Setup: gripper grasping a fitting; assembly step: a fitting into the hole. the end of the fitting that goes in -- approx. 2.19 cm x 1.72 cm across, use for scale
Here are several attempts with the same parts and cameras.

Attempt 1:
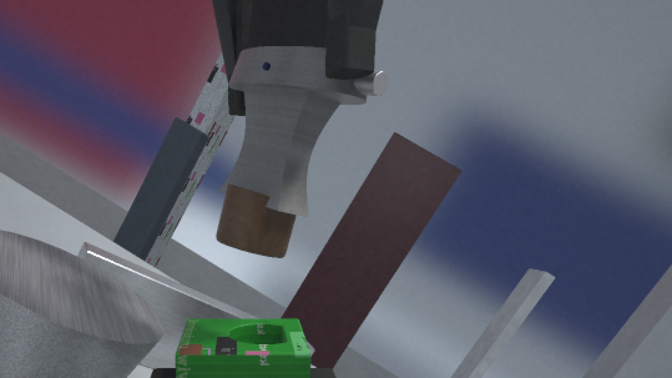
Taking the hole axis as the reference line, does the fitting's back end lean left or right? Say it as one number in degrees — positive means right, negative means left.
14

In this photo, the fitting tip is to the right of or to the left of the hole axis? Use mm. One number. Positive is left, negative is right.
4.2

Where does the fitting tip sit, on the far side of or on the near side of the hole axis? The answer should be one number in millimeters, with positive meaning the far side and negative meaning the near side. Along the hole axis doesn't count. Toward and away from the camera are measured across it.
0.7
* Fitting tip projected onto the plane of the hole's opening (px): (250, 332)

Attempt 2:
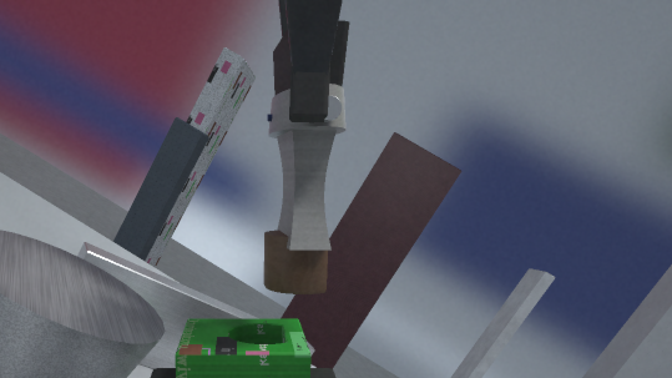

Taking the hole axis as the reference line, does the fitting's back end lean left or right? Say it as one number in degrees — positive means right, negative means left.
0

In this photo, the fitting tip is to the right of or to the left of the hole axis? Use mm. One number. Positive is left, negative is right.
-10.7

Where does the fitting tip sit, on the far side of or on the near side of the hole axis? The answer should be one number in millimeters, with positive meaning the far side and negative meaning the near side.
1.1
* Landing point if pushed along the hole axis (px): (298, 332)

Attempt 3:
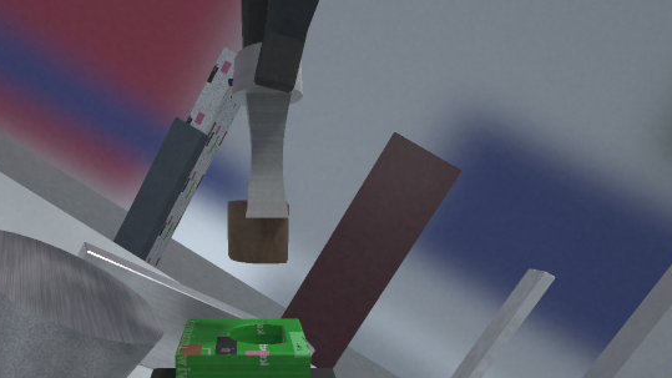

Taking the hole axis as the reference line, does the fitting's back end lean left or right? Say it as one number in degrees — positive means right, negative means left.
0

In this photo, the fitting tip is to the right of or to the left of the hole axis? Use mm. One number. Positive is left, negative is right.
0.0

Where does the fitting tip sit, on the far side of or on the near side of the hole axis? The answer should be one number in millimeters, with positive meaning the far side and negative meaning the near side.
0.0
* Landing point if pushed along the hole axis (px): (263, 333)

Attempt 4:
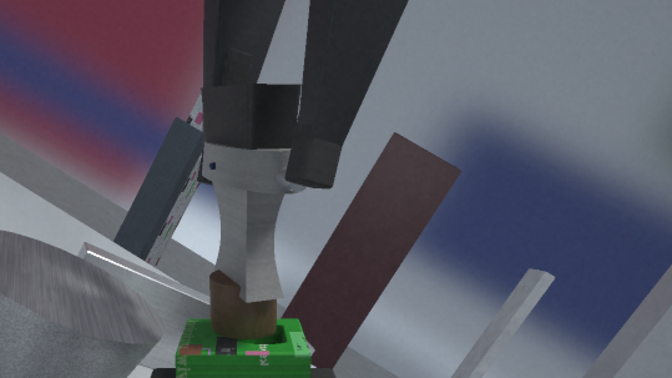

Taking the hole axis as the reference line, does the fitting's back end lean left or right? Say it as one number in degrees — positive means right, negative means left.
0

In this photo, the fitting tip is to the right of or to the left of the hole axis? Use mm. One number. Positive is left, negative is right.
5.5
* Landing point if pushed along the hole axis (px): (245, 333)

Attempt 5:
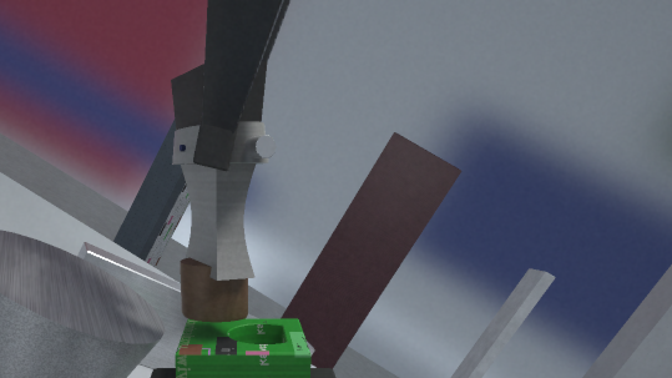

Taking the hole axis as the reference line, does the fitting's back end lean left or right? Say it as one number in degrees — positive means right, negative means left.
0

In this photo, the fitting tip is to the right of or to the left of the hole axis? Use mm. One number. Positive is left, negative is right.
14.3

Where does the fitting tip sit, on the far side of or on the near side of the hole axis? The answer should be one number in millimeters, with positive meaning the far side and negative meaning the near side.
0.0
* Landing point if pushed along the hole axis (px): (217, 333)

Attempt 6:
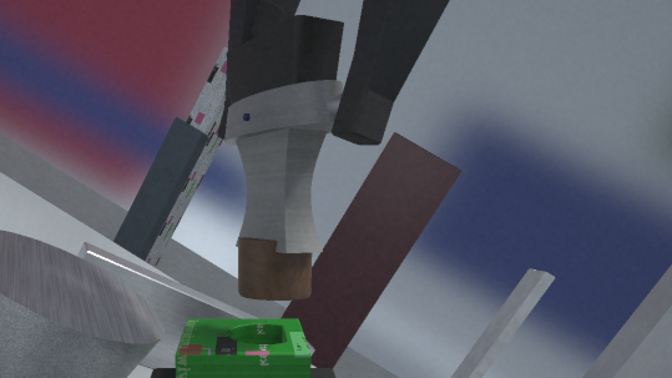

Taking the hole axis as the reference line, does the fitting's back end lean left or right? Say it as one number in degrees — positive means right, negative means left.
0

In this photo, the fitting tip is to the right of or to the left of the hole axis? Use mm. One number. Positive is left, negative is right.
-3.4

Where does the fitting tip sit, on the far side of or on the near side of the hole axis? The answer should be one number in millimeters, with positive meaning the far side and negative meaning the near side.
-7.1
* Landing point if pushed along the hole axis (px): (274, 340)

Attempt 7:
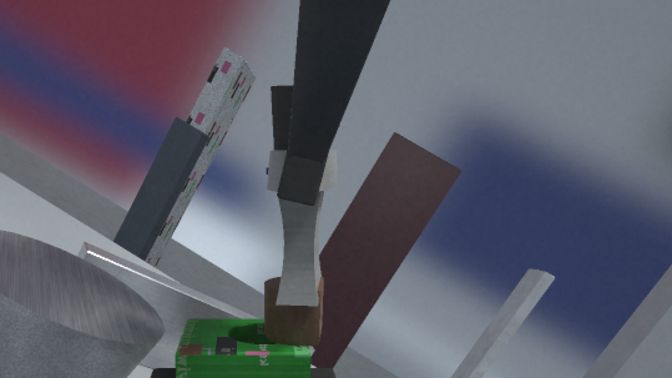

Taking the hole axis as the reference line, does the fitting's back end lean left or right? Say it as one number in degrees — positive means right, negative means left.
-1

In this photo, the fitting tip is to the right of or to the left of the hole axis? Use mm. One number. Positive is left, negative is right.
-11.2

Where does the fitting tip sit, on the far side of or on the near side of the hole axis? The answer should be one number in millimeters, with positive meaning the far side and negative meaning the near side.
-2.5
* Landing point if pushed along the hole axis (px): (300, 336)

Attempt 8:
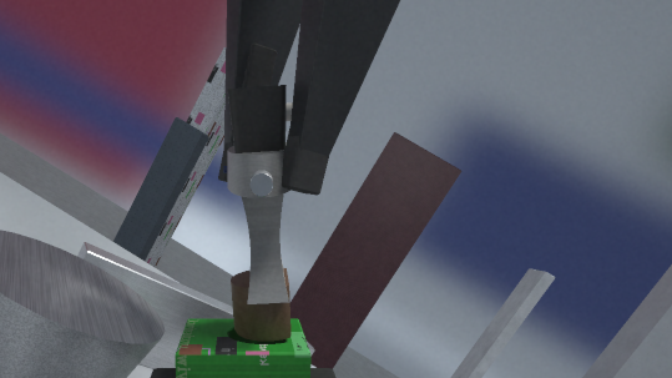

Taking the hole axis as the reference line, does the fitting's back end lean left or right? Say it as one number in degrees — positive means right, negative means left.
-4

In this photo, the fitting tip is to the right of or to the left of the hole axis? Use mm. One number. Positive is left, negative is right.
-1.8
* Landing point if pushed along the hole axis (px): (269, 333)
